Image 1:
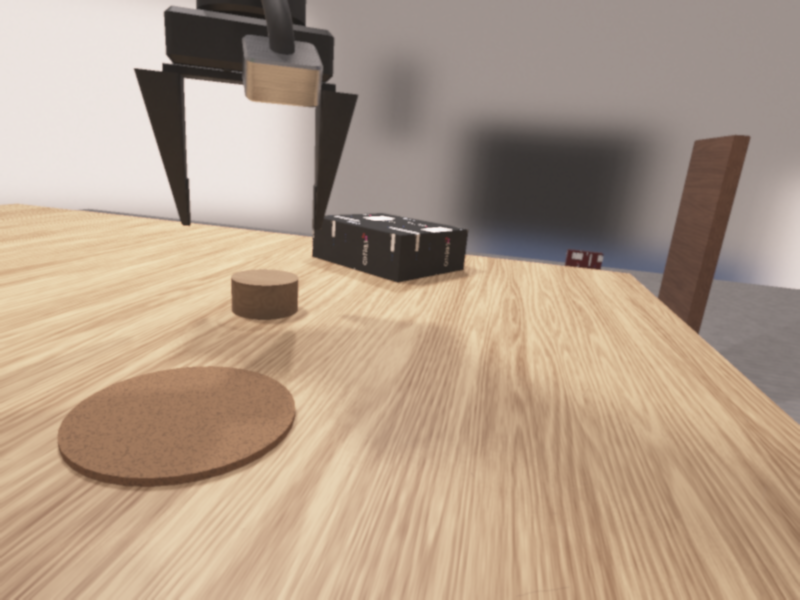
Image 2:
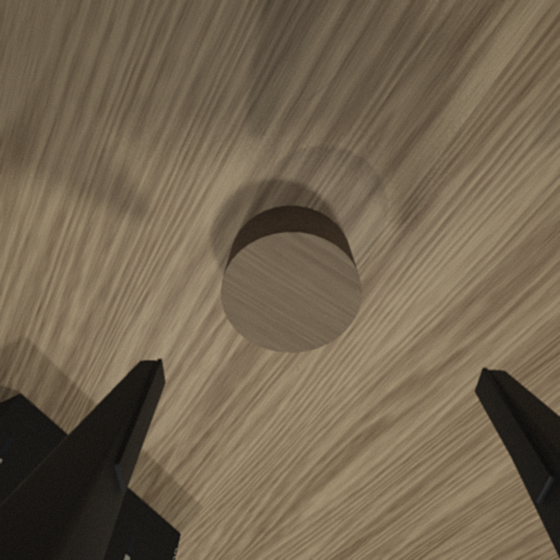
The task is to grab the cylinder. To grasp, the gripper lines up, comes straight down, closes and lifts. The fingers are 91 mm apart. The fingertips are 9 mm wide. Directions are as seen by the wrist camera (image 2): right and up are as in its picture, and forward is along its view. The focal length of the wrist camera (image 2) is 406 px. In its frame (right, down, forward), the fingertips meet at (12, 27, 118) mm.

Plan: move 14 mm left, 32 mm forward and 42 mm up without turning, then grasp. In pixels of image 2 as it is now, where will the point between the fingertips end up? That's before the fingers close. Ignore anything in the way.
(273, 241)

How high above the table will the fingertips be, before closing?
19 mm

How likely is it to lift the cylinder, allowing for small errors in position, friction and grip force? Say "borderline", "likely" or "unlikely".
borderline
